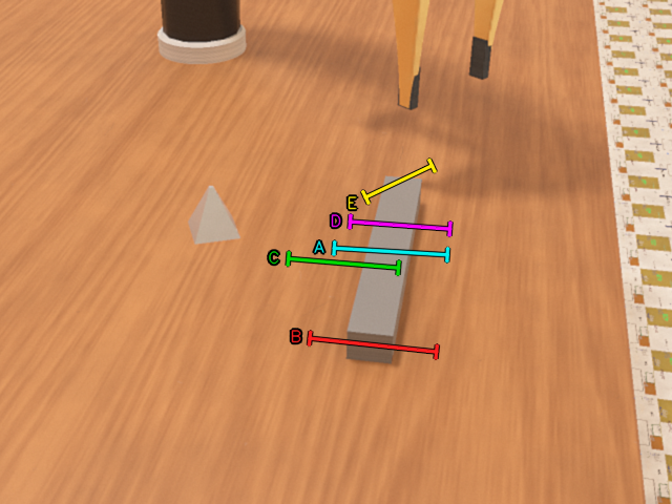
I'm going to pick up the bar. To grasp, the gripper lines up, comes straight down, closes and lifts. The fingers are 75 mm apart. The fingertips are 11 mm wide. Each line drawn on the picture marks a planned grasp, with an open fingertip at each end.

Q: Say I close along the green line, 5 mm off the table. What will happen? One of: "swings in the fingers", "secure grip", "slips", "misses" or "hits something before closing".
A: hits something before closing
